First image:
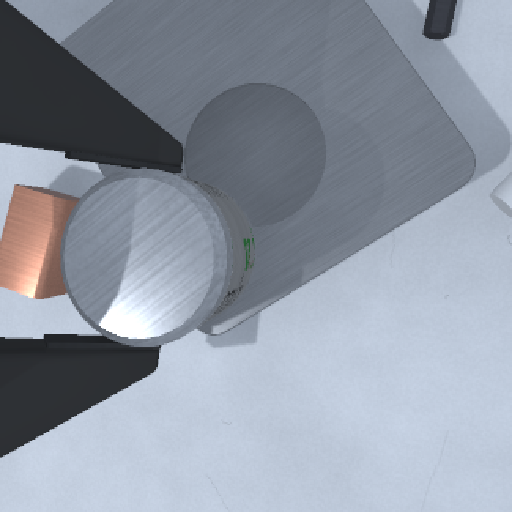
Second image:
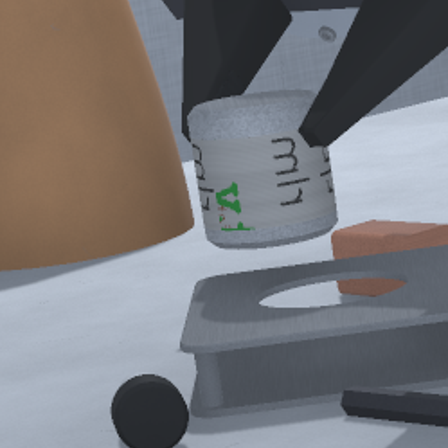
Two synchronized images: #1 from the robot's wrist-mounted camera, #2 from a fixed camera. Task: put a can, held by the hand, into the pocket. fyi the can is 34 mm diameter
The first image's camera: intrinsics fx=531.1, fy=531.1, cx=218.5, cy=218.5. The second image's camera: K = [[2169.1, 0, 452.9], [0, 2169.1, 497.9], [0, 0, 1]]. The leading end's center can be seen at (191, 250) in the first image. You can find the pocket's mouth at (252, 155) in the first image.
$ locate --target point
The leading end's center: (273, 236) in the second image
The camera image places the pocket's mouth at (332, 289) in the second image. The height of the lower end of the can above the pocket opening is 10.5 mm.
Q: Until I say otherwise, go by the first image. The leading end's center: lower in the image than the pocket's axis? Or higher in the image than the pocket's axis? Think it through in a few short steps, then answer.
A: Leading end at (191, 250), pocket at (252, 155)
Gap along the axis ≈ 10.5 mm
Pushed straight in, it lands at (202, 248)
Its miss has a component of 92.9 px down in the image
Scale that way ≈ 3.75 px/mm
Offset = 92.9 / 3.75 = 24.8 mm
So: Lower
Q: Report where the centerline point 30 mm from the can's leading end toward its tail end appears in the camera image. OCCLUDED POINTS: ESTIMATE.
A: (146, 256)
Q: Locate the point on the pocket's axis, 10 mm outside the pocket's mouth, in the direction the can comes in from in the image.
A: (245, 149)
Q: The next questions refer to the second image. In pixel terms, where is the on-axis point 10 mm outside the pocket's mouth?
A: (326, 249)
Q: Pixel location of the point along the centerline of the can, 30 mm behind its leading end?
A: (256, 119)
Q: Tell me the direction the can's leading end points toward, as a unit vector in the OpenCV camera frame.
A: [0.12, 0.95, 0.30]
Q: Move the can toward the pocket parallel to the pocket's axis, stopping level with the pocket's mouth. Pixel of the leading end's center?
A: (279, 276)
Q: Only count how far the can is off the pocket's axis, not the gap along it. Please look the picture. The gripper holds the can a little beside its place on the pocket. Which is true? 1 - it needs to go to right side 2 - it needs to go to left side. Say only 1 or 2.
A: 1
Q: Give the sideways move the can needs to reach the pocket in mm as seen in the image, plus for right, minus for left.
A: +12.6 mm
